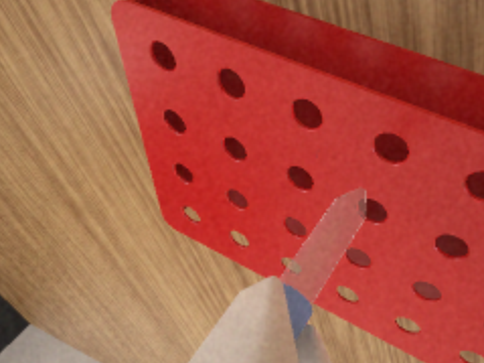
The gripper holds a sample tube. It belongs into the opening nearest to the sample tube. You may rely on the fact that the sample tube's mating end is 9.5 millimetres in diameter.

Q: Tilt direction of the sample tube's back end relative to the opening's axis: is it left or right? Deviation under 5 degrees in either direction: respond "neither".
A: neither
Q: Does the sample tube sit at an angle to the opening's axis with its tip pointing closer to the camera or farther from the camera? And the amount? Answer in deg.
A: 0 degrees
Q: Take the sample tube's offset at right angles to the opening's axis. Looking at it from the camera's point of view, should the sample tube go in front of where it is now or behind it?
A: front
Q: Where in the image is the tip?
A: (362, 190)
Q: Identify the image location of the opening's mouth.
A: (390, 149)
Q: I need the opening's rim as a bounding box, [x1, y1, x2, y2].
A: [372, 133, 408, 164]
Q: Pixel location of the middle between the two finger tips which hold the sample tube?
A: (280, 312)
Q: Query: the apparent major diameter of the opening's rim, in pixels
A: 37
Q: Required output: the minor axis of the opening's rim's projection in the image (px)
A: 29
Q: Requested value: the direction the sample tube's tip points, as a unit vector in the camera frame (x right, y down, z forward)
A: [0.50, -0.66, 0.56]
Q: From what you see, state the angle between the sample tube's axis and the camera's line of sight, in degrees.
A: 47
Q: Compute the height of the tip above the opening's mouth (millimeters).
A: 12.0
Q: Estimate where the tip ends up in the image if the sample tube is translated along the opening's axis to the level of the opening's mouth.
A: (379, 165)
